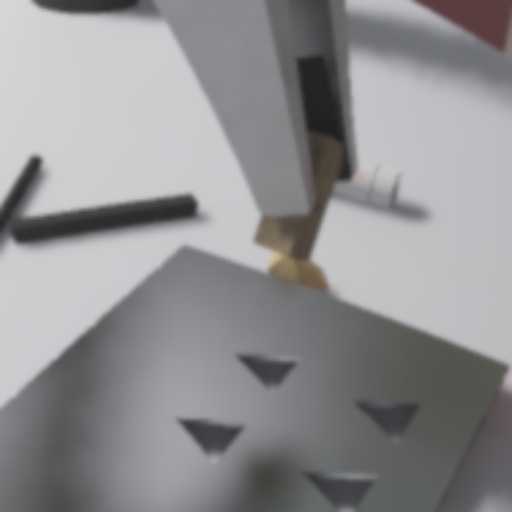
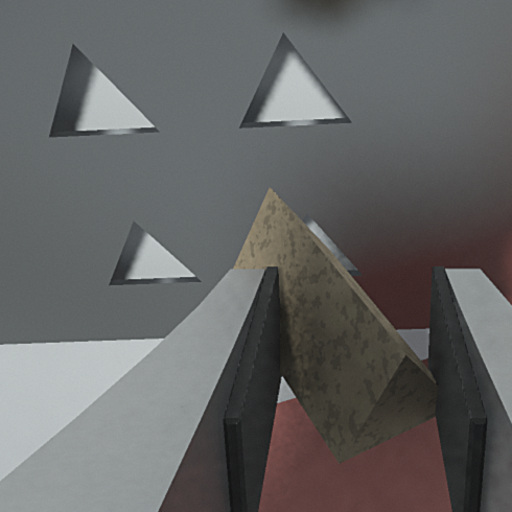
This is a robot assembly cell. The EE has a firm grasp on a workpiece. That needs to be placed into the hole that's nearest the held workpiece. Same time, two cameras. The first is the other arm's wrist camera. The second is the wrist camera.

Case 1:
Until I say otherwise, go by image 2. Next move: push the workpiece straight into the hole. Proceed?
Not yet. Swing the workpiece's back end 29° left and 6° to the far side, pivoting on its tip. Twist it 3° counterclockwise, as seen from its back end. Then guide it straight in.
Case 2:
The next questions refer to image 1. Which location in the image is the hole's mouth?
(269, 367)
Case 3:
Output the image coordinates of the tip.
(283, 254)
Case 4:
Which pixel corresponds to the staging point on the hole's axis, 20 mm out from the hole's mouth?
(276, 319)
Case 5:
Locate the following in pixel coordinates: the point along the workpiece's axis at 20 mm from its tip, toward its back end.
(303, 193)
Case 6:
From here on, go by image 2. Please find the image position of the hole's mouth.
(291, 96)
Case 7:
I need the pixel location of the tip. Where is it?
(275, 242)
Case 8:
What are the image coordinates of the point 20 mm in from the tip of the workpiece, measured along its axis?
(334, 320)
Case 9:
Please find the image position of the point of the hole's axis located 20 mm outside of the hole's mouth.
(285, 155)
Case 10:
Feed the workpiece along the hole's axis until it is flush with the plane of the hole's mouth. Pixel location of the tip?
(290, 94)
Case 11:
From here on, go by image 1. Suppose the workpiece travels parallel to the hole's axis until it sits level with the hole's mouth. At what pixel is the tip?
(267, 367)
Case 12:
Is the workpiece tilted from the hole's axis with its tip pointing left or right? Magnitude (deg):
11° left
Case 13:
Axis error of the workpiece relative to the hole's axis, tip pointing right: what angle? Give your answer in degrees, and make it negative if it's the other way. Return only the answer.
-11
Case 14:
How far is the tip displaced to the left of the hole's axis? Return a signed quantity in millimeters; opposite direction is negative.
1
